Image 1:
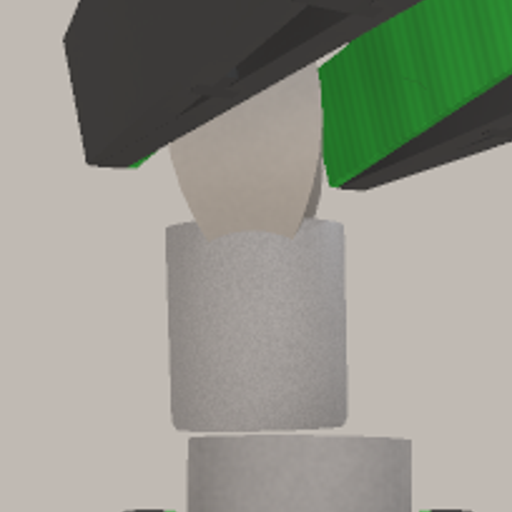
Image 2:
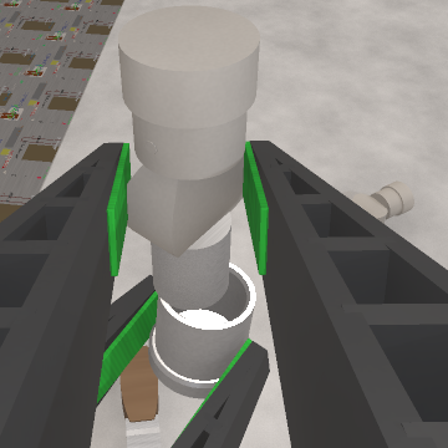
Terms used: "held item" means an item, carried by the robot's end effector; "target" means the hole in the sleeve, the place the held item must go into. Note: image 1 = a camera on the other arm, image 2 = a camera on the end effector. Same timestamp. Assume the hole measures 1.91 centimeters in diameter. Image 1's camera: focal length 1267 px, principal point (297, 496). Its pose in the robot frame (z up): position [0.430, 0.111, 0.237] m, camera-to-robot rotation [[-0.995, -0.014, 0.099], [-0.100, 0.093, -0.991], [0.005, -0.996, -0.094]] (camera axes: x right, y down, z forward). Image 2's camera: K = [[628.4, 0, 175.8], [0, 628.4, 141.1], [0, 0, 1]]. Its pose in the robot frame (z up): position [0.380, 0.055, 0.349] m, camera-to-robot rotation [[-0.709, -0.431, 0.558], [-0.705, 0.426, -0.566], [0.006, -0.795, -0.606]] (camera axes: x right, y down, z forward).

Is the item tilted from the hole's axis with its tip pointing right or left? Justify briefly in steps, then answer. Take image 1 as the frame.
Tip at (260, 427)
30 mm back along its center line: (252, 130)
If it were straight, that would be at (262, 137)
The difference has a component of 9.8 px left
At about 9.84 px/mm, that's 9.8 / 9.84 = 1.0 mm
Its back end leans asin(1.0 / 30) = 2° that way, so its tip points right
=> Right

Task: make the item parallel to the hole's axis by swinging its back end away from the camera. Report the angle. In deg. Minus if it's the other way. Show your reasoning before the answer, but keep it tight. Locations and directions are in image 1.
Tip at (260, 427)
30 mm back along its center line: (252, 130)
If it were straight, that would be at (262, 137)
The difference has a component of 8.1 px closer to the camera
At about 2.79 px/mm, that's 8.1 / 2.79 = 2.9 mm
Its back end leans asin(2.9 / 30) = 6° that way, so its tip points farther from the camera
=> 6
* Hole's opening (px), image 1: (299, 440)
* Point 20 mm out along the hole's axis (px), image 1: (301, 248)
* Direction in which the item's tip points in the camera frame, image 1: [0.02, 0.99, 0.10]
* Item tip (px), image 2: (190, 281)
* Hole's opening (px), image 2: (207, 290)
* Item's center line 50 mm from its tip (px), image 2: (189, 106)
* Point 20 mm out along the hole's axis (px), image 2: (215, 227)
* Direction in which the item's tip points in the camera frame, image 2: [0.02, 0.80, 0.60]
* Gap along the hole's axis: 1.2 mm
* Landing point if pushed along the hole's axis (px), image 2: (190, 284)
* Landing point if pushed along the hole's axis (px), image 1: (260, 439)
